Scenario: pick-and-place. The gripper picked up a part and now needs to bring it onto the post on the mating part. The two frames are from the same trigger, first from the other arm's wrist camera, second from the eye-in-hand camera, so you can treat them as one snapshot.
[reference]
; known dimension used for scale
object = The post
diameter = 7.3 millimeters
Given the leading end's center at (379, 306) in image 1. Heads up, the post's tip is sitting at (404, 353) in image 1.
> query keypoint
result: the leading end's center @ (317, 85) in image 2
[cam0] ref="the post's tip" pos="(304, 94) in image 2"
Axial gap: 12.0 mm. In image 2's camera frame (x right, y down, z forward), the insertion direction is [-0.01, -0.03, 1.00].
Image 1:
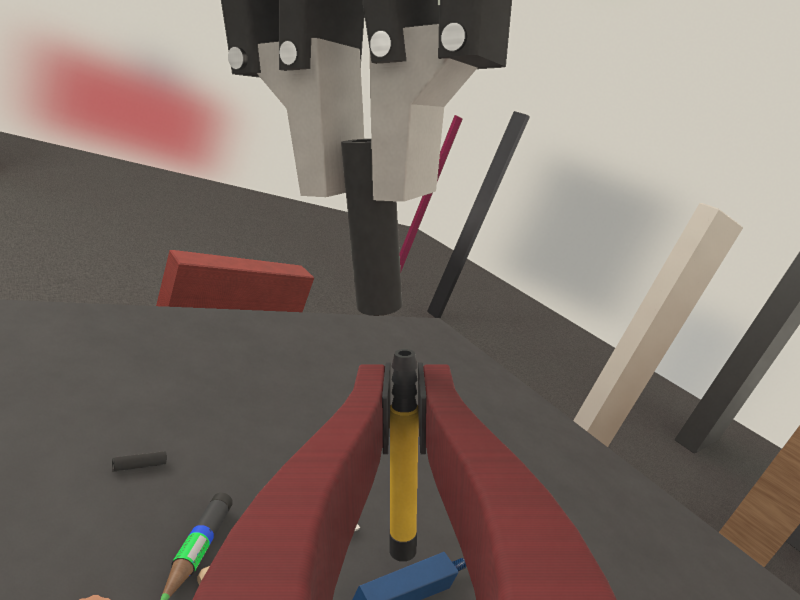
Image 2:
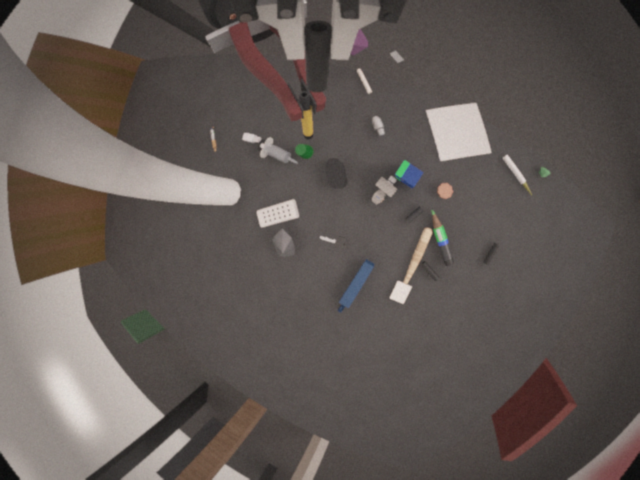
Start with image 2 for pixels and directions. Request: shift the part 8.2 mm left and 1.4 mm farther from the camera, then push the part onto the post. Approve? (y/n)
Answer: No. Tilt the part's rear end 6° closer to the camera, pivoting on its leading end. Then make that move, and guide it straight on.
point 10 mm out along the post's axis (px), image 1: (405, 319)
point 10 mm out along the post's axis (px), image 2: (303, 86)
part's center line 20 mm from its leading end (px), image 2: (317, 62)
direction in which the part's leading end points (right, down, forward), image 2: [-0.02, 0.07, 1.00]
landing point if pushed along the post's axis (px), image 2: (317, 95)
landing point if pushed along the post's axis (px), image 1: (380, 346)
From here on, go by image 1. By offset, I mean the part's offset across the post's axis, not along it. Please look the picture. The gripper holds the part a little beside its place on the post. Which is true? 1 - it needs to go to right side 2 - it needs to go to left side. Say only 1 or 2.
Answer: 1
